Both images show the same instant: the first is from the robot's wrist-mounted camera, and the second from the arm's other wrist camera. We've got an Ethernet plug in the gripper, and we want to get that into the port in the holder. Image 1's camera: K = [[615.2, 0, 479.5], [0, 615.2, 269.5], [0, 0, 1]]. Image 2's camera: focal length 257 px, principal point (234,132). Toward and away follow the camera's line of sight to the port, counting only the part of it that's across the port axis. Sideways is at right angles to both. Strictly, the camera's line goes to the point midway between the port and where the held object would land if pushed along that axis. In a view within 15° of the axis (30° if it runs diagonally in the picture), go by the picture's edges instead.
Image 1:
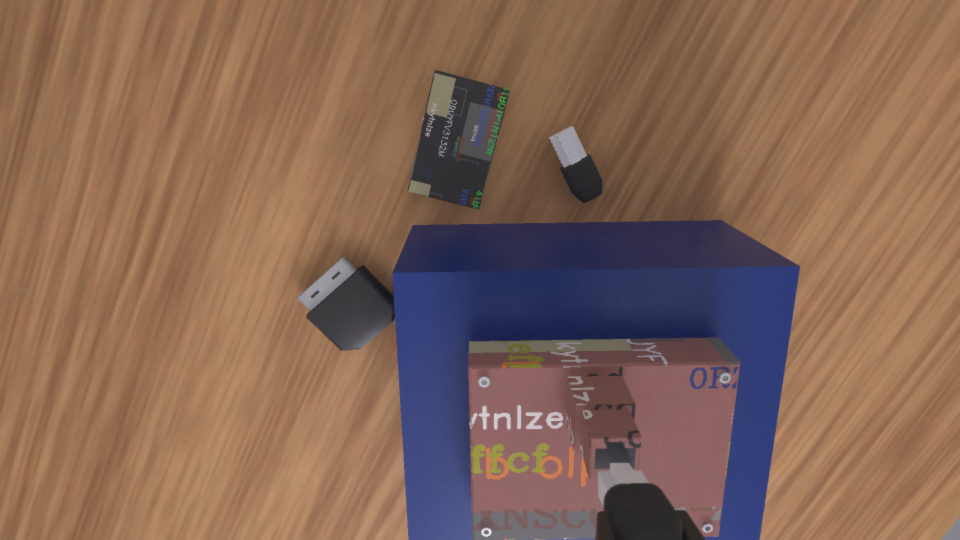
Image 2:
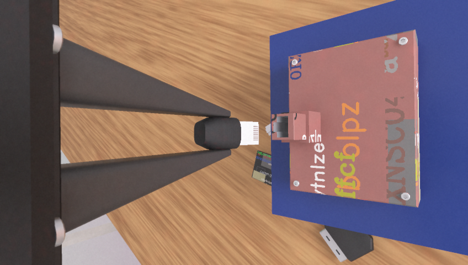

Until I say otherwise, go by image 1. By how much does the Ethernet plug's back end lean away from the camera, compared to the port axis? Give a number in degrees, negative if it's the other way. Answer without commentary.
-11
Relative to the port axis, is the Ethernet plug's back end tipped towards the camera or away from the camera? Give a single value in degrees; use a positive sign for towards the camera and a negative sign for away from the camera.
+11
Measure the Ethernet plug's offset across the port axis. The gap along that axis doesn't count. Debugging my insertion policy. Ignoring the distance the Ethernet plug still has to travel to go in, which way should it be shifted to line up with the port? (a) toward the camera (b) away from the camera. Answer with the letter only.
b
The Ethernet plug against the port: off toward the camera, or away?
toward the camera
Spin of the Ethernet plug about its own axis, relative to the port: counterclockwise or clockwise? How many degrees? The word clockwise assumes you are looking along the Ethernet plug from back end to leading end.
0°
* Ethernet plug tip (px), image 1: (619,482)
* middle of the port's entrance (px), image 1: (615,458)
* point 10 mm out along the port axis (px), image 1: (622,479)
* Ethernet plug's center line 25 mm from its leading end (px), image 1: (645,530)
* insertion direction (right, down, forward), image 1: [-0.01, -0.30, 0.95]
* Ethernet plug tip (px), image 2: (254,133)
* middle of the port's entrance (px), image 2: (282,126)
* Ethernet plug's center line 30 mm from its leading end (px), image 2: (207,133)
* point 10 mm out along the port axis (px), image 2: (273,126)
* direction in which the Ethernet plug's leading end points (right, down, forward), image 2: [0.77, 0.00, 0.64]
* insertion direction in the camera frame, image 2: [0.62, -0.01, 0.78]
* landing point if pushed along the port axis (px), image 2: (273,132)
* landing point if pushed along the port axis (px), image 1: (604,441)
